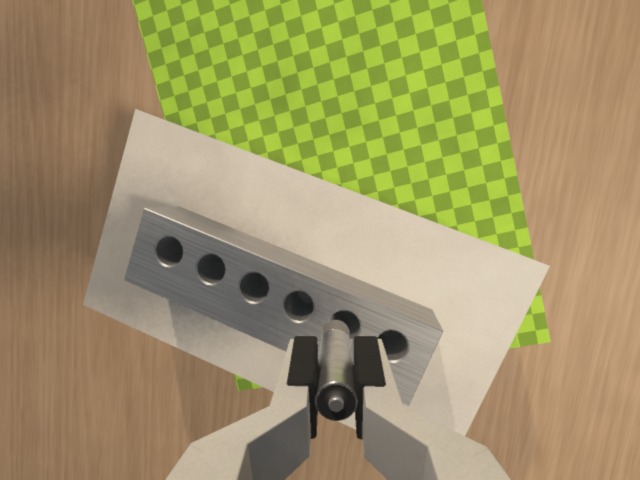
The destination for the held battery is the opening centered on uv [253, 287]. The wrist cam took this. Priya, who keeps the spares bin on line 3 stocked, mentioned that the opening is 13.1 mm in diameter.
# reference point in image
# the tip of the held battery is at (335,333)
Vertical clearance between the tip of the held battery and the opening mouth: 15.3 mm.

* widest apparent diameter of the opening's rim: 30 px
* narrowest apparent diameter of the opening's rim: 28 px
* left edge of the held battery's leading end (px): (322,332)
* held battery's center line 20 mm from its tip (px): (335,357)
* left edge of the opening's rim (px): (239,286)
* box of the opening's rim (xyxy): [239, 272, 268, 302]
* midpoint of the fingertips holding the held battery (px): (335,362)
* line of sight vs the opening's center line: 25°
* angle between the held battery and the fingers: 15°
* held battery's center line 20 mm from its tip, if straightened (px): (328,356)
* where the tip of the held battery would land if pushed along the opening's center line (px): (339,319)
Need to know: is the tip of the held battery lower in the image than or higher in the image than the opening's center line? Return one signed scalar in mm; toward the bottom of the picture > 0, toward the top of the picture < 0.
12.1
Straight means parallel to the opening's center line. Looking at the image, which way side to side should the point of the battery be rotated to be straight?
Right
